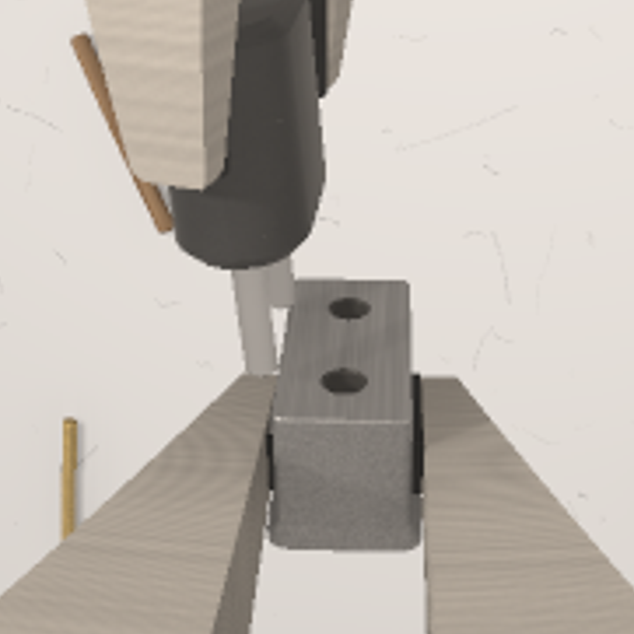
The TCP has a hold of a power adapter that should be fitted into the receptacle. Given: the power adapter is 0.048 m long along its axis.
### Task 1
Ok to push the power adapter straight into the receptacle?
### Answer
Not yet. Tilt the power adapter's back end 4.8° right and 4.0° to the near side, pivoting on its tip. Turn it 2.4° counterclockwise, as seen from its back end. Move the power adapter 10.2 mm right and 2.3 mm to the far side. Then slide it straight in.
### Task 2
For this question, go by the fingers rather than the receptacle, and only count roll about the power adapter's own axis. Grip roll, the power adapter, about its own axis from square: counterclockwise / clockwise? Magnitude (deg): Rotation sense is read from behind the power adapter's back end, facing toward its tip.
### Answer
Counterclockwise, 11.8°
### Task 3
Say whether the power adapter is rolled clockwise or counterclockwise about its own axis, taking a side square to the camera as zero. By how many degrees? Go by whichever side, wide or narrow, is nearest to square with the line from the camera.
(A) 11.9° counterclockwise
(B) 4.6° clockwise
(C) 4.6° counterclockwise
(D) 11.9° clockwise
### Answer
D
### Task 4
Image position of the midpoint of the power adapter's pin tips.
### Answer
(272, 335)
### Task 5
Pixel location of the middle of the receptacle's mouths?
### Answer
(346, 343)
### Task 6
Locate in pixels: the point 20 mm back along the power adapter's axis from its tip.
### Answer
(255, 206)
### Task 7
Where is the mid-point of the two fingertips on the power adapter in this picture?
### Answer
(249, 129)
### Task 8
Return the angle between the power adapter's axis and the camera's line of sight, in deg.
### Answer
60.9°
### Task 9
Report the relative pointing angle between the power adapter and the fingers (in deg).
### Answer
5.6°
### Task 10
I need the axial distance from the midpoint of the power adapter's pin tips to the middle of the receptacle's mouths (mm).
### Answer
3.0 mm
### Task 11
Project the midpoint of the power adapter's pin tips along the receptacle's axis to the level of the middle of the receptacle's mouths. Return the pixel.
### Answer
(273, 353)
